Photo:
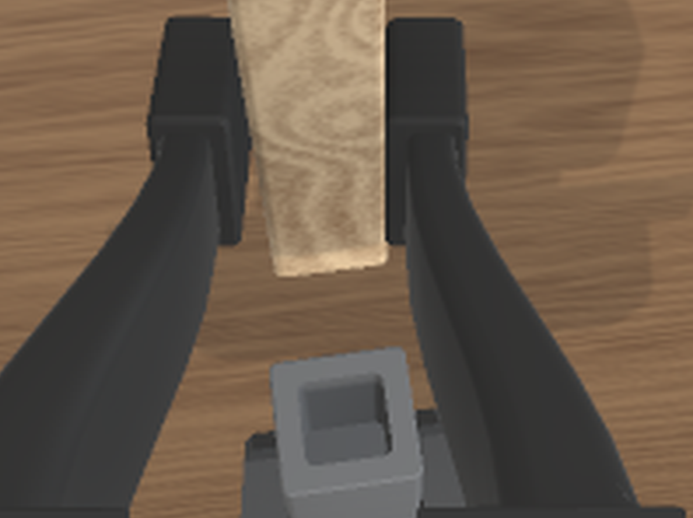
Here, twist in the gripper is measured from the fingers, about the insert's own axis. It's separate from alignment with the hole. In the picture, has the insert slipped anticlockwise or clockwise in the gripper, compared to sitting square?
anticlockwise
